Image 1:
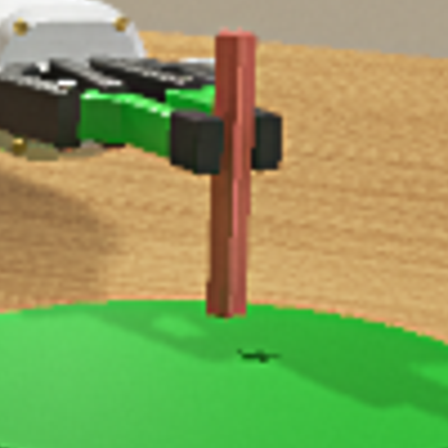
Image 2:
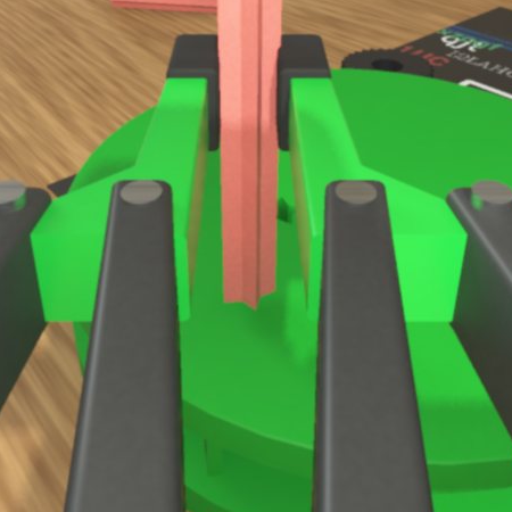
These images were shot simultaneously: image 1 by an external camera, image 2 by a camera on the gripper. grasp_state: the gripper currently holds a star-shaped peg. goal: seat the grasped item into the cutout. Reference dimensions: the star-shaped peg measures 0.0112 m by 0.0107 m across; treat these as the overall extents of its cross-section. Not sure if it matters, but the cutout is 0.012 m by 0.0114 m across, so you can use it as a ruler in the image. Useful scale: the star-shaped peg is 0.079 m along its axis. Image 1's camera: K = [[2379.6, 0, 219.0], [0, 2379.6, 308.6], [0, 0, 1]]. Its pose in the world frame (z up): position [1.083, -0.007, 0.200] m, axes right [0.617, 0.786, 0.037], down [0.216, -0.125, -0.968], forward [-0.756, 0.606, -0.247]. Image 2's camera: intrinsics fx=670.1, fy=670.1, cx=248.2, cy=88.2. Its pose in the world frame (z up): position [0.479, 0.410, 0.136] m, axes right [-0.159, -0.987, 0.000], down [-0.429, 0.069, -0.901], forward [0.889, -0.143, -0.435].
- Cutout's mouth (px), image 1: (257, 356)
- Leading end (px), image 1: (224, 315)
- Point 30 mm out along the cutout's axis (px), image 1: (261, 246)
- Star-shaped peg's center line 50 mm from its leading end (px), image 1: (231, 137)
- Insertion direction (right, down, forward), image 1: [-0.04, 0.97, 0.25]
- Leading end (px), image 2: (247, 292)
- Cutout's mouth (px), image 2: (279, 210)
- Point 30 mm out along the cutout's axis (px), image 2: (281, 107)
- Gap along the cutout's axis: 2.7 mm
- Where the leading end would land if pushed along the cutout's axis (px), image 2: (247, 302)
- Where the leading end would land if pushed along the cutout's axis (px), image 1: (224, 324)
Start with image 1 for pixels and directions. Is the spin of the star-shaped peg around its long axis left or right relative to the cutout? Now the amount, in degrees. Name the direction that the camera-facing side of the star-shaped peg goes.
Left, 9 degrees
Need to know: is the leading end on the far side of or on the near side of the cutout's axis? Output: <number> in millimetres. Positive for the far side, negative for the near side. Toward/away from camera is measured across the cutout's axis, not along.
32.3
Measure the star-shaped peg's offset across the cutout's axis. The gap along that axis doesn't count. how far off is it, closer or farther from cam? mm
farther, 32.3 mm
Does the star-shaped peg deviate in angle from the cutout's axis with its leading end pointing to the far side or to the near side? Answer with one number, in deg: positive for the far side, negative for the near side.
0
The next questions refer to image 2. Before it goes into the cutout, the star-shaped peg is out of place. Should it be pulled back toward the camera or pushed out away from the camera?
Pushed out
